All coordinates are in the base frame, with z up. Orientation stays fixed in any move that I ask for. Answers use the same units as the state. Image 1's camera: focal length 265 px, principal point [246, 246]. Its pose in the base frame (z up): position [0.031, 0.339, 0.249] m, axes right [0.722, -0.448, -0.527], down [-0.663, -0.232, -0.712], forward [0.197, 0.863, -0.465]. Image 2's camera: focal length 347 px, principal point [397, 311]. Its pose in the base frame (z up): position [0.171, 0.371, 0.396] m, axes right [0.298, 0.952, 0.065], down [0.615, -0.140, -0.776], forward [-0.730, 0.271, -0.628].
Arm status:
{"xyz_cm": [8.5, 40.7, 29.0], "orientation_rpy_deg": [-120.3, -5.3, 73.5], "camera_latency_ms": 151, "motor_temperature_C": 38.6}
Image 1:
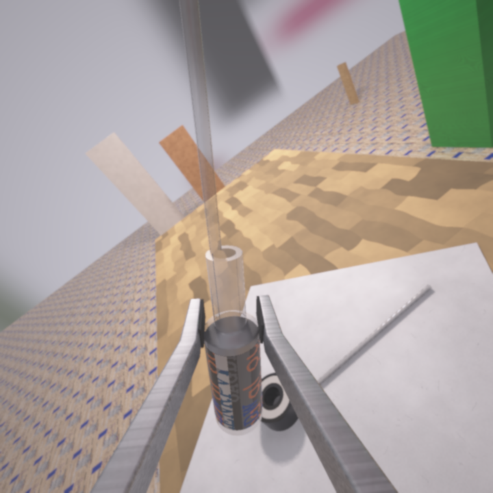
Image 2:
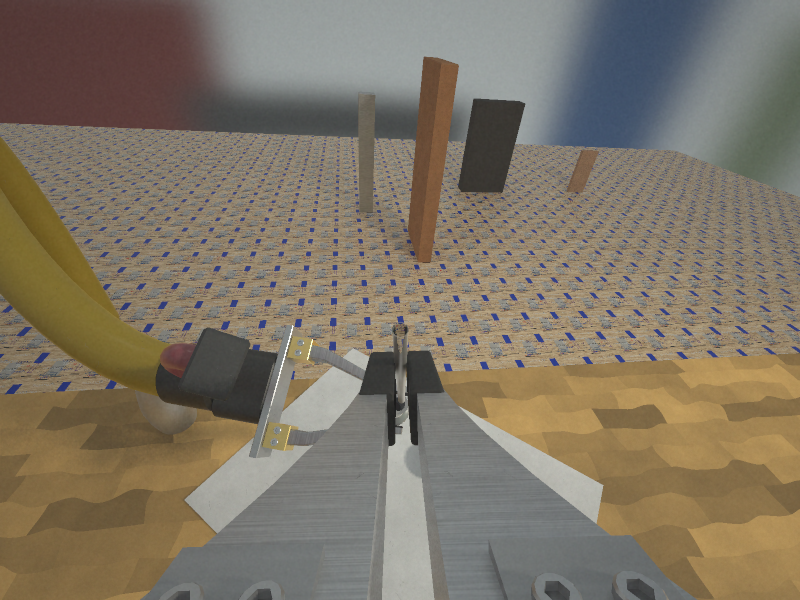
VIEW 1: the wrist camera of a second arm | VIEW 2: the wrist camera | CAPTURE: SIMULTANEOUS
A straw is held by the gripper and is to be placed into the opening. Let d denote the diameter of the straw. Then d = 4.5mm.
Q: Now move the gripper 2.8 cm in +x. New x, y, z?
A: [11.3, 40.7, 29.0]
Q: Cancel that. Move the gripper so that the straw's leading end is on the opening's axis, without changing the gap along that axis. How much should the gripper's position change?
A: [0.2, -0.3, -0.1]
